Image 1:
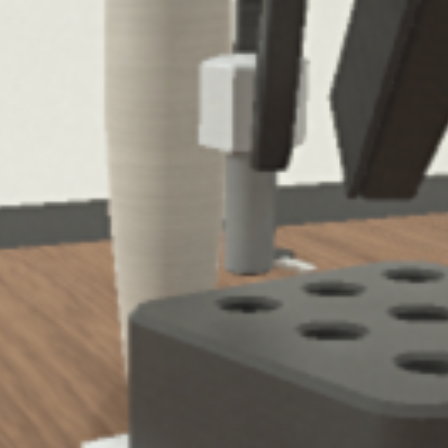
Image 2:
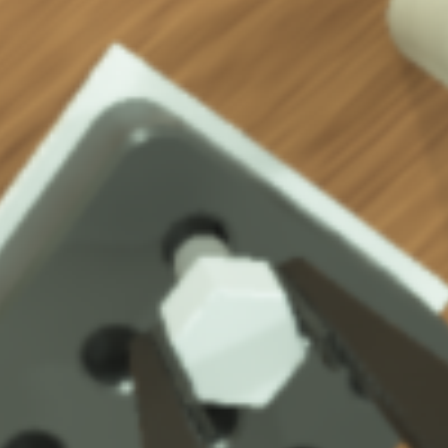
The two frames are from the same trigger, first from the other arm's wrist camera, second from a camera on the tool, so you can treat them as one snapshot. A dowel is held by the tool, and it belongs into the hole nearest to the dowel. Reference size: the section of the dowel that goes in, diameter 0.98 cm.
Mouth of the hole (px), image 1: [247, 304]
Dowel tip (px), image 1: [248, 269]
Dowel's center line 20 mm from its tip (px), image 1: [251, 167]
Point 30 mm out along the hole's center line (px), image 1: [251, 150]
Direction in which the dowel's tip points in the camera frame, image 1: [0.04, 0.92, 0.39]
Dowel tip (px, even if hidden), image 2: [202, 262]
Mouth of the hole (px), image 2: [199, 249]
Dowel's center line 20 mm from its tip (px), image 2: [220, 302]
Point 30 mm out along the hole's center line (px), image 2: [237, 303]
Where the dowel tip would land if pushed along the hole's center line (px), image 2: [194, 250]
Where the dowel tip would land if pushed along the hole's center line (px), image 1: [247, 305]
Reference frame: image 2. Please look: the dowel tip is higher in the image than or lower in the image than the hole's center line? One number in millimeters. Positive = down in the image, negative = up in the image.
0.3
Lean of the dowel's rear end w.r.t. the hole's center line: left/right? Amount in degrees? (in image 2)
3° left
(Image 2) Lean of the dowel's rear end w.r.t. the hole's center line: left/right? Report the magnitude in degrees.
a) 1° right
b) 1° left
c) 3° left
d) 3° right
c
